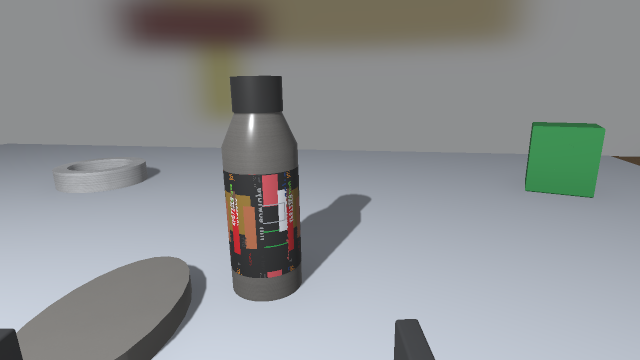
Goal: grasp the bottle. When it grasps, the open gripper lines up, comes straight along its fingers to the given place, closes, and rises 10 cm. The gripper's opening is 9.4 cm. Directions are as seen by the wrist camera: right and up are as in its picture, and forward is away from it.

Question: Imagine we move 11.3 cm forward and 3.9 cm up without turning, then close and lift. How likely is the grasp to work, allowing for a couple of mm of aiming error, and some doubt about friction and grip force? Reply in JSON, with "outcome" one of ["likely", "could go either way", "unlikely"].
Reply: {"outcome": "could go either way"}
